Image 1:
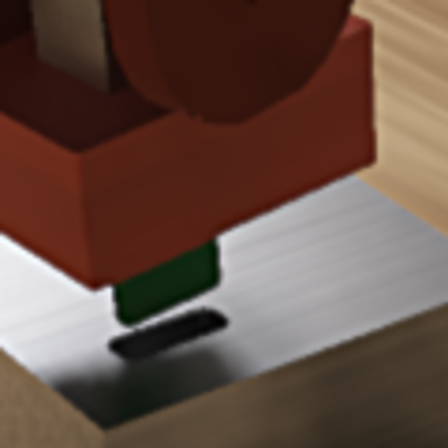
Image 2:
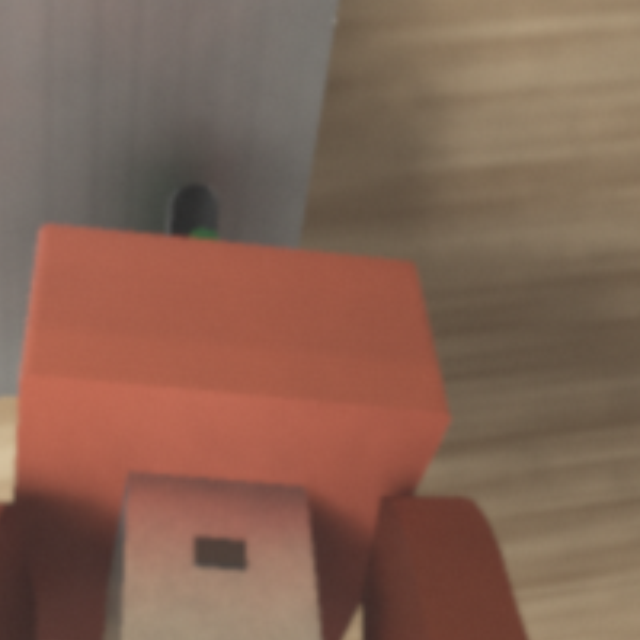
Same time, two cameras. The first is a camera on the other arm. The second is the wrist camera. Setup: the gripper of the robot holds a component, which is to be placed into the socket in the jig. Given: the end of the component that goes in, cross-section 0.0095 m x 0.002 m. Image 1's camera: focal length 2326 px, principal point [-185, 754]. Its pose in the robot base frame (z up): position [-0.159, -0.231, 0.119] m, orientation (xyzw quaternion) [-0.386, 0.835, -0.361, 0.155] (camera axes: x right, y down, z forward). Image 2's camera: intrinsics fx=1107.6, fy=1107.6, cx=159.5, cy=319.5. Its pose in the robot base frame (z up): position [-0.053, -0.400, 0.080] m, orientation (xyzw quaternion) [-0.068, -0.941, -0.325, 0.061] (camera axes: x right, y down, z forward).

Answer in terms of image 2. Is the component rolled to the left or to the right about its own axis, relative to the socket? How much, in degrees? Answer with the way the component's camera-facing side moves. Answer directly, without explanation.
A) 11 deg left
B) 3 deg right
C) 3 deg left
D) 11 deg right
B
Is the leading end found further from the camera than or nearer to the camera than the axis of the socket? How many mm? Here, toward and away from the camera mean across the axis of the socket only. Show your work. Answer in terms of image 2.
Image 2: leading end at [195, 279], socket at [189, 252]
Image 1: leading end at [169, 303], socket at [168, 333]
Let g be the gap along the axis, d the offset away from image 2's camera, and s the offset to the right in image 2
s ≈ -0.2 mm
In image 2 it looks 1.9 mm out along the axis: 0.58 g + 0.81 d = 1.9
In image 1 it looks 2.3 mm out along the axis: 0.84 g - 0.48 d - 0.25 s = 2.3
Solving: g = 2.9 mm, d = 0.3 mm
Final answer: 0.3 mm further
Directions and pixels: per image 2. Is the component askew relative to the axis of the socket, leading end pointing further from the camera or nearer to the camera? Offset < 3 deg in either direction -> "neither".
Nearer
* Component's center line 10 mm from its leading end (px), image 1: [157, 187]
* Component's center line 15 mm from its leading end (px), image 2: [198, 453]
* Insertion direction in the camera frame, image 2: [-0.16, -0.60, 0.78]
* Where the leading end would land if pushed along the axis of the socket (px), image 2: [187, 256]
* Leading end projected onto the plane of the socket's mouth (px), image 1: [164, 333]
